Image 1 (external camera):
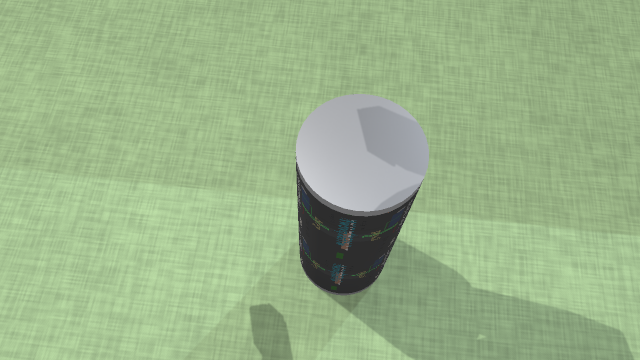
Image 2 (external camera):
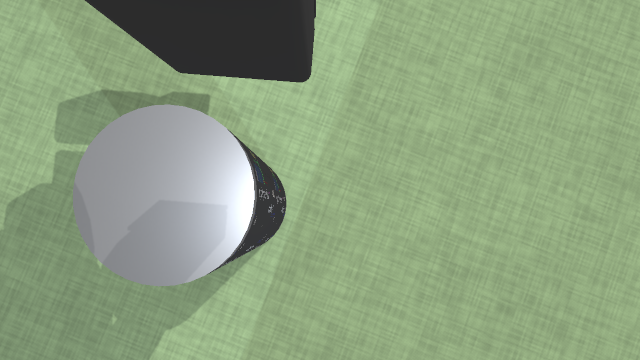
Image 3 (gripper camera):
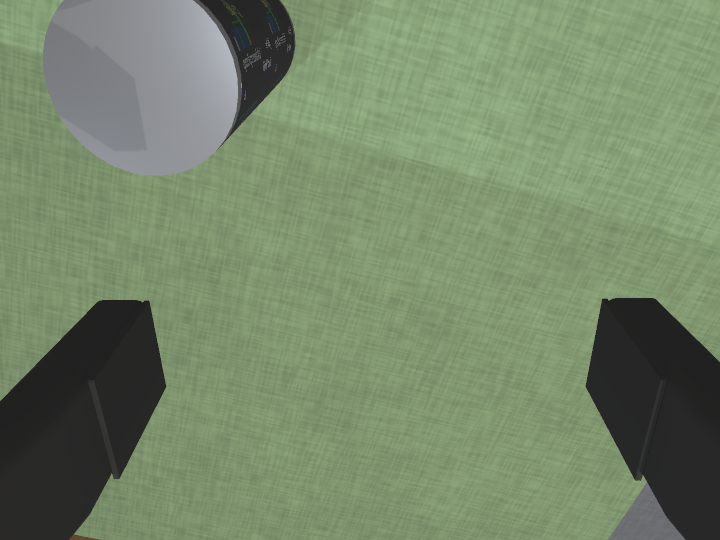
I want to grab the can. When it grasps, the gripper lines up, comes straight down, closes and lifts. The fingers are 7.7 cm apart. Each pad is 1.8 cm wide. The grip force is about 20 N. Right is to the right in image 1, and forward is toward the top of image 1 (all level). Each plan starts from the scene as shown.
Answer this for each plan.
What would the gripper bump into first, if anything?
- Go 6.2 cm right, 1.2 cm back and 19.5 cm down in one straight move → The can
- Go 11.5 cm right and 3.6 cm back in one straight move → Nothing
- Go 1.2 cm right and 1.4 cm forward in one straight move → Nothing
